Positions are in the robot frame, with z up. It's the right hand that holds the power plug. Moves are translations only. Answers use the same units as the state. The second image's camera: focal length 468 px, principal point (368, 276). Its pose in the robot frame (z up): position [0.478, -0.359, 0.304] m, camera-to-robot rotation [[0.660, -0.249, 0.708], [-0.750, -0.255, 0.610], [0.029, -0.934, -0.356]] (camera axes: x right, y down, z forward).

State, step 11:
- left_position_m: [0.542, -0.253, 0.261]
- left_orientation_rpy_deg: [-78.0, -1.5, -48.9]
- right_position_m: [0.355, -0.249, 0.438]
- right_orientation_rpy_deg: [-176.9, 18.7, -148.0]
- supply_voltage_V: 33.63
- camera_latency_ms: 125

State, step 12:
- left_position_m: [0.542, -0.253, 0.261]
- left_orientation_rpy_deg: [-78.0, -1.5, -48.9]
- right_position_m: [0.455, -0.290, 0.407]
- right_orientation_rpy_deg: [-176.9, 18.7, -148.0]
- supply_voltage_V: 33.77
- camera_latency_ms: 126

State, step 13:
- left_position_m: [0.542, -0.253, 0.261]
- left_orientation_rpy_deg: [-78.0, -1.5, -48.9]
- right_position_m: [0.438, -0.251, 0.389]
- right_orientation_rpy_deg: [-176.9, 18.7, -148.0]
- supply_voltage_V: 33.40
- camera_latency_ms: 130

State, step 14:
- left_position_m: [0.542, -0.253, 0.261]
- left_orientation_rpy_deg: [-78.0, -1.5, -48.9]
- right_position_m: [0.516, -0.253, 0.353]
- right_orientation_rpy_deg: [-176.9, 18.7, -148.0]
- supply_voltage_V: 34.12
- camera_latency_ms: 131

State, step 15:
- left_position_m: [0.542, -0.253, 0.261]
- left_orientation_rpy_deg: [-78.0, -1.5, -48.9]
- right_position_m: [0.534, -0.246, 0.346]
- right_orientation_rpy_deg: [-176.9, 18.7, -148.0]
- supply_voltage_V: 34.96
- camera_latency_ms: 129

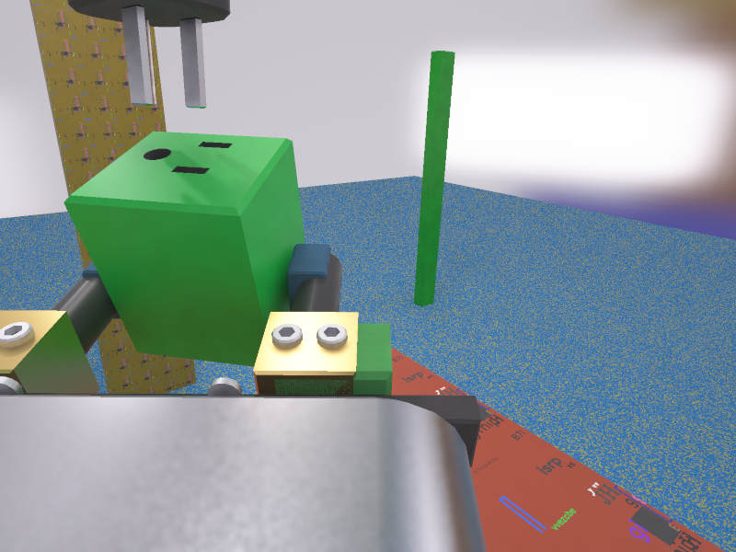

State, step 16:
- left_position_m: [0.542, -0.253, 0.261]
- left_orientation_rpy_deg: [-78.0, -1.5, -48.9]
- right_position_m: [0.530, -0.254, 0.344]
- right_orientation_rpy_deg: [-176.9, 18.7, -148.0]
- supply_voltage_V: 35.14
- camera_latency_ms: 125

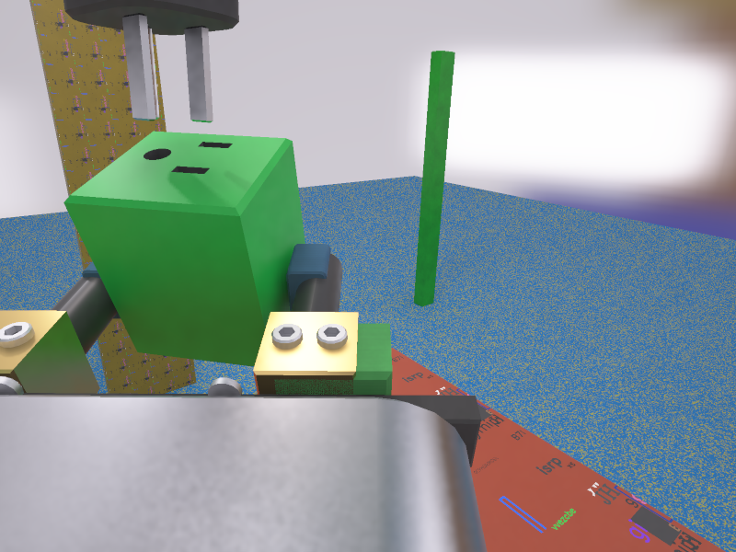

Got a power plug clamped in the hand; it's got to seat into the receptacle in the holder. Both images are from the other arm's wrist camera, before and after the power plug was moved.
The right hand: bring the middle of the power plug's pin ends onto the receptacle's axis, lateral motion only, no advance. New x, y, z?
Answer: [0.531, -0.257, 0.344]
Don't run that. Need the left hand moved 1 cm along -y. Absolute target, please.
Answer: [0.542, -0.263, 0.261]
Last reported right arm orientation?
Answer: [-176.9, 18.7, -148.0]
